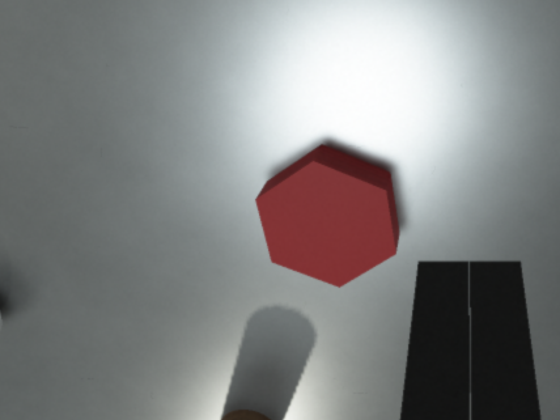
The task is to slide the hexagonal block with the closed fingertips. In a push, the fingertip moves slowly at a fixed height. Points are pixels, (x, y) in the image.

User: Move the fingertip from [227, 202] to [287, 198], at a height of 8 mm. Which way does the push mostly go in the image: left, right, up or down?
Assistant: right

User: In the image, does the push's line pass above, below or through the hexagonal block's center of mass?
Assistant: Above it

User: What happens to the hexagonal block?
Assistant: It slides, and turns clockwise by about 10° (seen from above).
